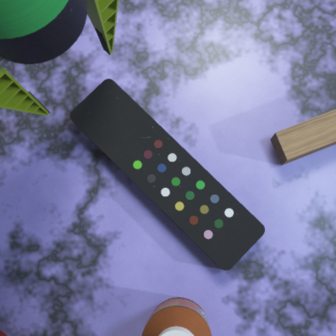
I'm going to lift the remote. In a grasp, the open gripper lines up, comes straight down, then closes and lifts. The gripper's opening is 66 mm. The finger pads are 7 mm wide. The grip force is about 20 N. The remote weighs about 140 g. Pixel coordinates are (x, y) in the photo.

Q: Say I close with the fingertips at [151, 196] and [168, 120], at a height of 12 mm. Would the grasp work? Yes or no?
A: No
